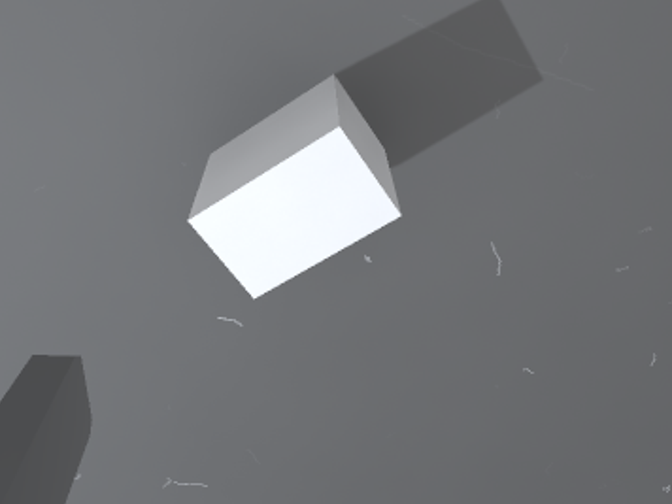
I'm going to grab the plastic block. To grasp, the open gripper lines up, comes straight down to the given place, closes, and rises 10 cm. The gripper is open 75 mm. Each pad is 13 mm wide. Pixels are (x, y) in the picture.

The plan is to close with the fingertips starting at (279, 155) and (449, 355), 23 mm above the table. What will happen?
A finger hits the plastic block on the way in.
